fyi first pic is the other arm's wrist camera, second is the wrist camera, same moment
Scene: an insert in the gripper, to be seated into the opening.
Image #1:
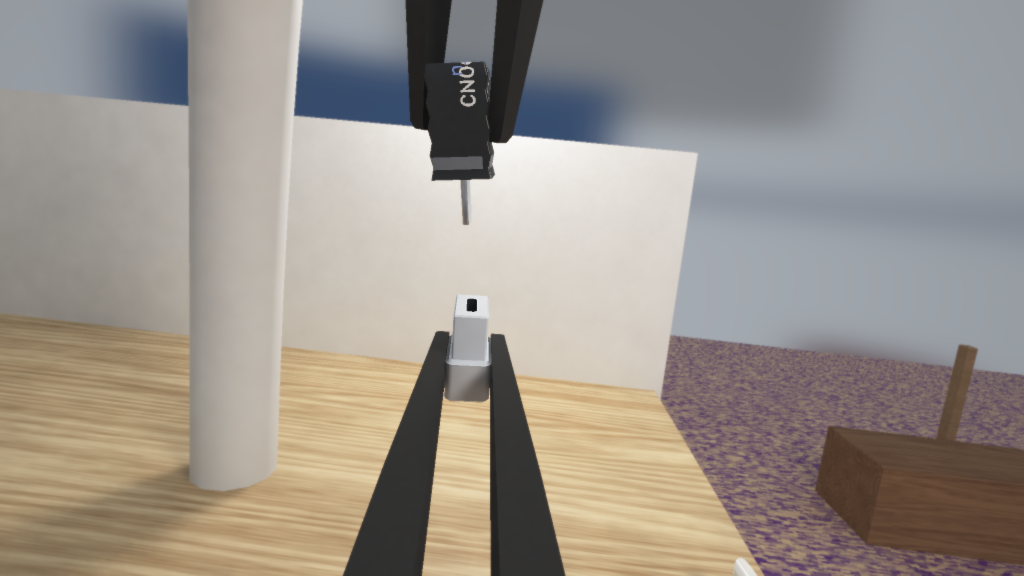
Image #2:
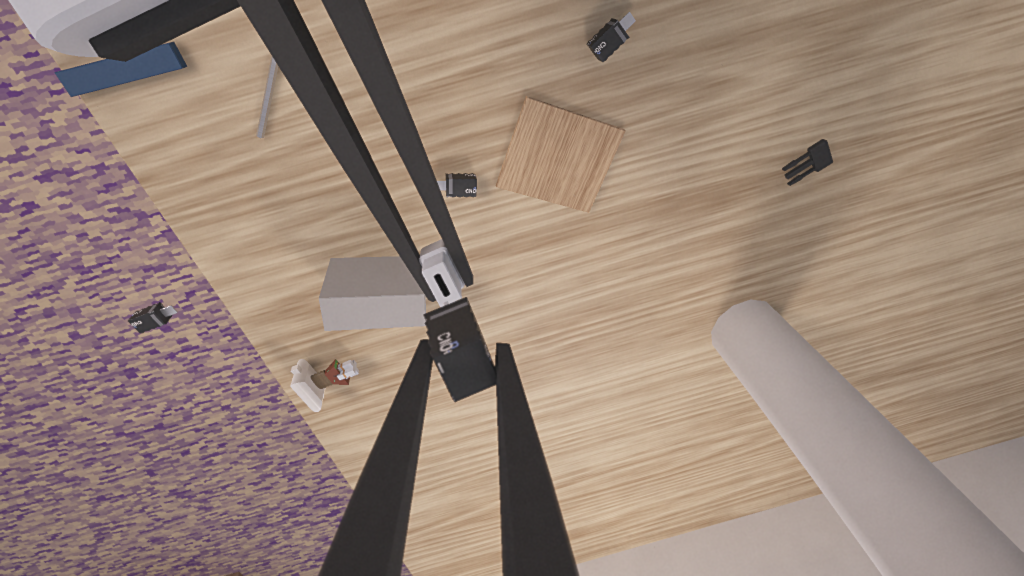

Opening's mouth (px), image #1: [471, 304]
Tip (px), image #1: [467, 222]
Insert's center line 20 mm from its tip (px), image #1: [463, 140]
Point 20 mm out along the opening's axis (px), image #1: [476, 230]
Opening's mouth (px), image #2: [442, 285]
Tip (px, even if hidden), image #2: [450, 312]
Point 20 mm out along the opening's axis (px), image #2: [441, 308]
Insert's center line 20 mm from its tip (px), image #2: [458, 341]
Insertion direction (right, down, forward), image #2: [-0.12, -0.39, 0.91]
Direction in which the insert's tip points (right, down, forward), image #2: [-0.23, -0.39, 0.89]
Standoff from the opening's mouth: 21.5 mm
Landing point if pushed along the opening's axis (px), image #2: [449, 286]
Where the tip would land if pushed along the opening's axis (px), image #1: [463, 302]

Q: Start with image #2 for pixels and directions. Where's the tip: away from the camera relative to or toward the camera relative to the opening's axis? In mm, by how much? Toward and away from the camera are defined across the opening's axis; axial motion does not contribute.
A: Away, 0.5 mm

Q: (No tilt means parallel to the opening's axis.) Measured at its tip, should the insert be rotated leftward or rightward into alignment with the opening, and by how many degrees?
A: Rightward, 7°

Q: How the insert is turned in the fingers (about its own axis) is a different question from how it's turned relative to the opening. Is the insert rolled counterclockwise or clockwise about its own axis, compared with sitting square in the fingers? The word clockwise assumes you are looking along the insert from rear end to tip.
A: Counterclockwise

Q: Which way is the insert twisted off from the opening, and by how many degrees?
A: Clockwise, 4°
